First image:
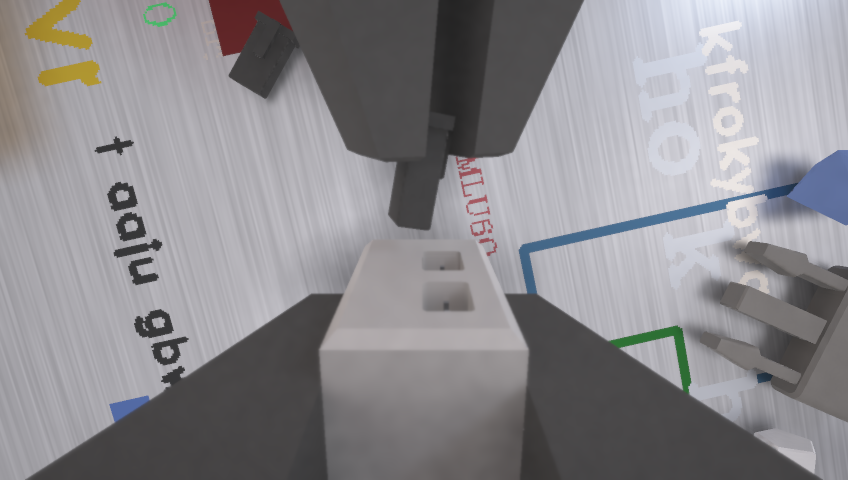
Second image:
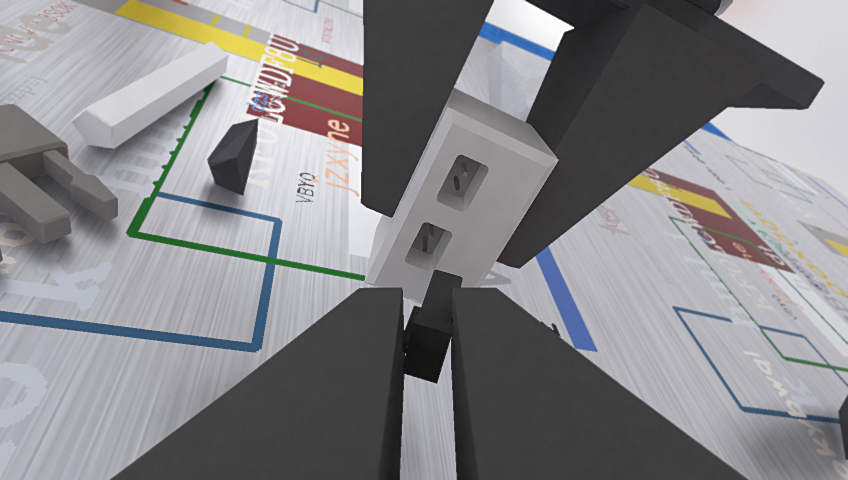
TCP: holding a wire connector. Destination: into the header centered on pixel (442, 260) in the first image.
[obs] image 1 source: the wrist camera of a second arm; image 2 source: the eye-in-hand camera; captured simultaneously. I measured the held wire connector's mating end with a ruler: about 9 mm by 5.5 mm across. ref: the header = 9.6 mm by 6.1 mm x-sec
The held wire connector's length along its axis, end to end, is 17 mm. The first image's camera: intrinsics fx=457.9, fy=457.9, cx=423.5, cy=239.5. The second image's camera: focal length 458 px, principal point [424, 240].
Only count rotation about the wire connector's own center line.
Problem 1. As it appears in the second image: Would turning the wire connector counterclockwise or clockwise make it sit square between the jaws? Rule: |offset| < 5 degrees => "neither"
Counterclockwise
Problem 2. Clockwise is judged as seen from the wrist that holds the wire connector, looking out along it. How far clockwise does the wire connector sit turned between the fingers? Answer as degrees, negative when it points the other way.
+12.1
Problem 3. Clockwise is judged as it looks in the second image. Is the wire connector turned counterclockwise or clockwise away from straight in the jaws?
Clockwise
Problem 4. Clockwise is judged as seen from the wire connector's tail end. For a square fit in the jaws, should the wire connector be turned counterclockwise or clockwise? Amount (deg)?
Counterclockwise, 12.1 degrees
